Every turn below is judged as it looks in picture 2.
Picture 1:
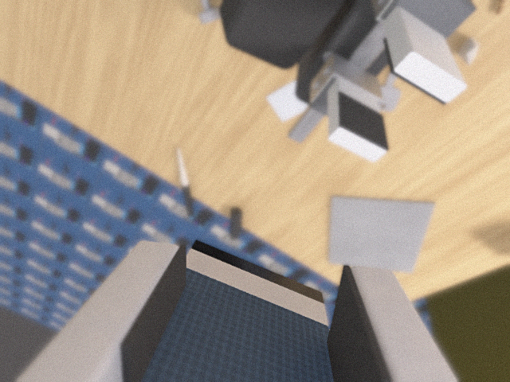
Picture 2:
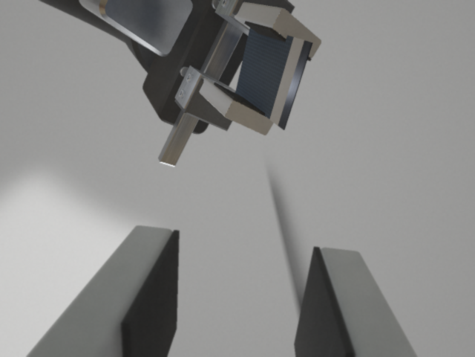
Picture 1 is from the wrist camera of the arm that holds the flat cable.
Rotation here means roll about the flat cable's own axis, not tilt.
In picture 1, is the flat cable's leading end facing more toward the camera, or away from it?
Away
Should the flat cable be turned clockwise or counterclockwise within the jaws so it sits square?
Clockwise
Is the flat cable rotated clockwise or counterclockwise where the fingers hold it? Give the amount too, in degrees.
Counterclockwise, 18°
